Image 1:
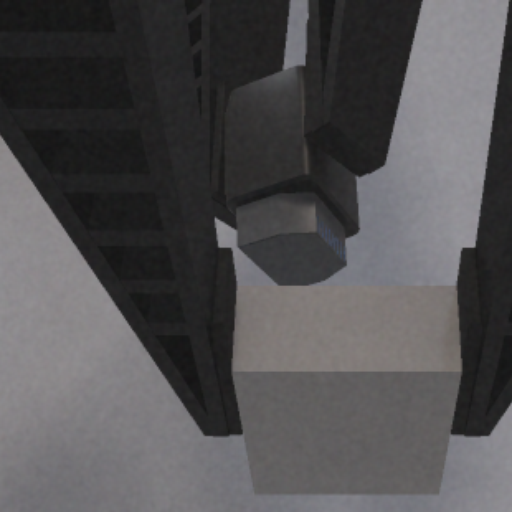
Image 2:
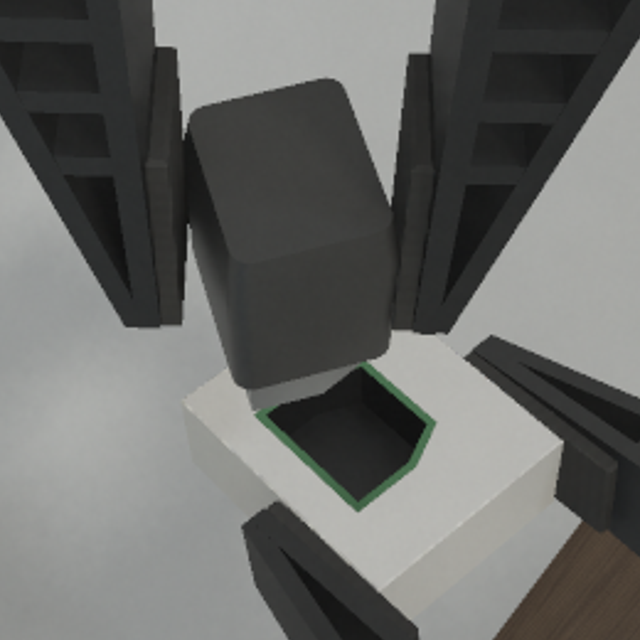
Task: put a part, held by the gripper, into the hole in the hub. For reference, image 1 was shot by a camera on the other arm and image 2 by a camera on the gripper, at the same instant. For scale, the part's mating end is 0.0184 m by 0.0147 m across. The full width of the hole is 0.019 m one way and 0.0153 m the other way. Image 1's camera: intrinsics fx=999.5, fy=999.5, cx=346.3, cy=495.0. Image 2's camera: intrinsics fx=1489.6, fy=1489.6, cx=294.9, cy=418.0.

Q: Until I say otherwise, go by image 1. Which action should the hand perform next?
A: Tilt the part's rear end 3 degrees right and 8 degrees away from the camera, pivoting on its tip. Turn it 25 degrees counterclockwise, as seen from its rear end. Move the part 6.9 mm right and 3.2 mm towards the camera. Then slide it straight in.
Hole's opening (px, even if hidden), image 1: [333, 361]
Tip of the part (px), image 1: [296, 261]
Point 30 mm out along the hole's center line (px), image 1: [334, 226]
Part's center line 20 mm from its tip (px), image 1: [292, 170]
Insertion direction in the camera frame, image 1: [0.00, 0.90, -0.44]
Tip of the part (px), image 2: [289, 332]
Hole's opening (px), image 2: [352, 426]
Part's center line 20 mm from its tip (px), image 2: [289, 243]
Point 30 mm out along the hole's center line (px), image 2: [347, 285]
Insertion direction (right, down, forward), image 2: [0.05, 0.57, 0.82]
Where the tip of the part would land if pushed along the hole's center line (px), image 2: [299, 442]
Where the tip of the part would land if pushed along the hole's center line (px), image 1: [293, 370]
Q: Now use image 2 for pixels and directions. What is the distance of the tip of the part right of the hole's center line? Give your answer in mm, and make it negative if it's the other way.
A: -7.3
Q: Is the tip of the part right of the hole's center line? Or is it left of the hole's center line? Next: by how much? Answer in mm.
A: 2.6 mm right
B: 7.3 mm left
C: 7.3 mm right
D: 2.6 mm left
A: B
